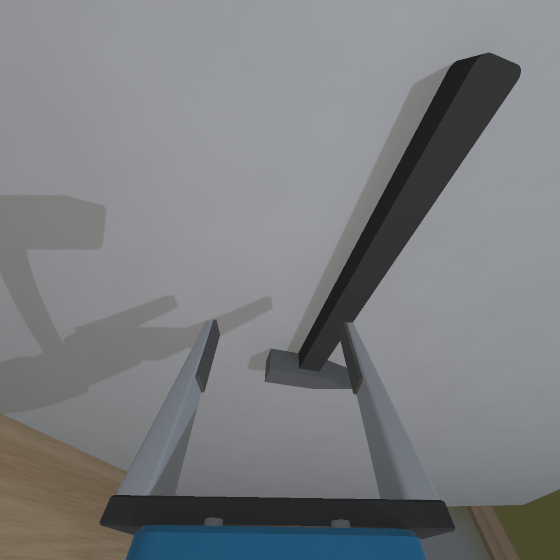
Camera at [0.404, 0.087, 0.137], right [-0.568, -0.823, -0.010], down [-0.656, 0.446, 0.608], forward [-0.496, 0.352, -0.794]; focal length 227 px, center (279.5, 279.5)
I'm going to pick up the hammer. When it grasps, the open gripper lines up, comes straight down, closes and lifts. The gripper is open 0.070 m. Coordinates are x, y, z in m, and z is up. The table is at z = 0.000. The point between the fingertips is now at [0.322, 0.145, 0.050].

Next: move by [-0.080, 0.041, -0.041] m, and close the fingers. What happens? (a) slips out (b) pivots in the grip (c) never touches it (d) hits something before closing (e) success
e
